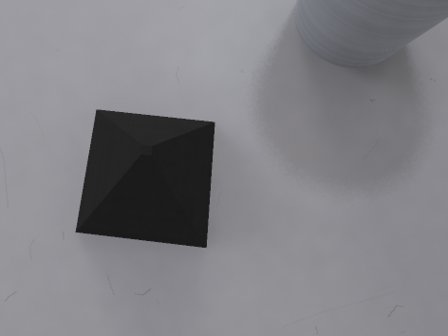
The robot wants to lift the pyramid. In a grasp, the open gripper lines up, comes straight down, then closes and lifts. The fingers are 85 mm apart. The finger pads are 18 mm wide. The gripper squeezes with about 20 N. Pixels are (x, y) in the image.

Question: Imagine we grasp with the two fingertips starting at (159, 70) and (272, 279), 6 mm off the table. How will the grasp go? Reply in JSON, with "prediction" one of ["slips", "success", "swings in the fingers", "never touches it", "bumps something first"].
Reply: {"prediction": "slips"}
